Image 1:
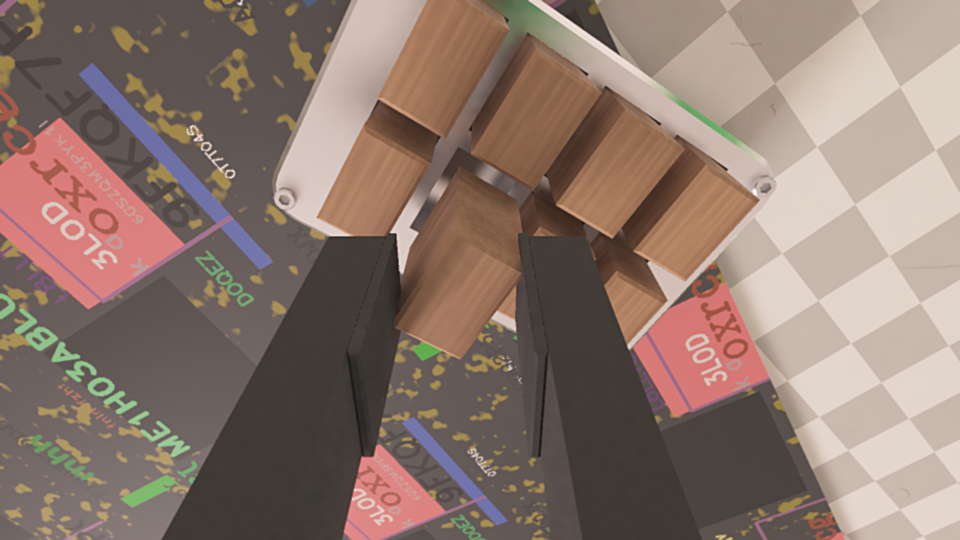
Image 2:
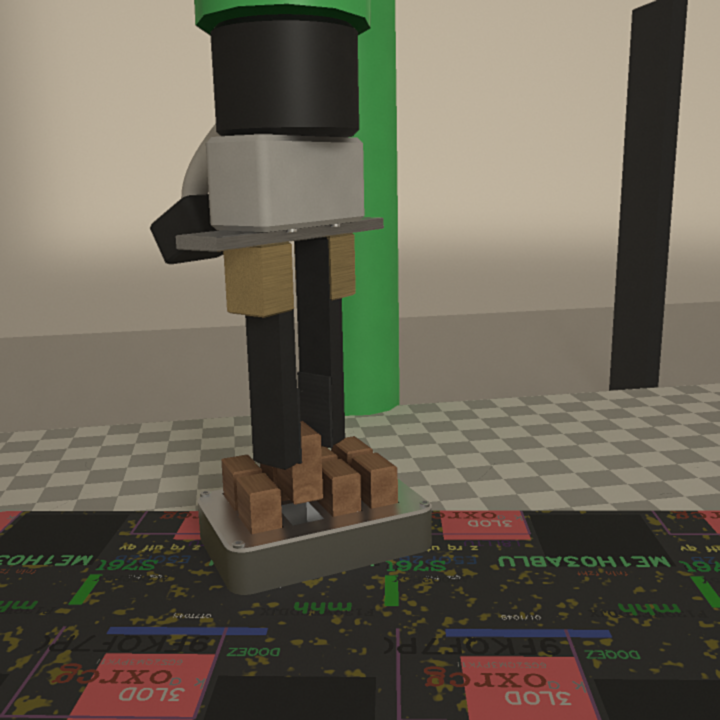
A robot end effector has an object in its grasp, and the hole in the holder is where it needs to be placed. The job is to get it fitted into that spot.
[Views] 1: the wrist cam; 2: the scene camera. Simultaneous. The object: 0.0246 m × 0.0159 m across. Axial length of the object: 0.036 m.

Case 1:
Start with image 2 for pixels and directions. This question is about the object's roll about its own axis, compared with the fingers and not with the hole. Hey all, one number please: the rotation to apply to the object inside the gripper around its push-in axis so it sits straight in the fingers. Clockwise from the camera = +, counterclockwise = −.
-32°
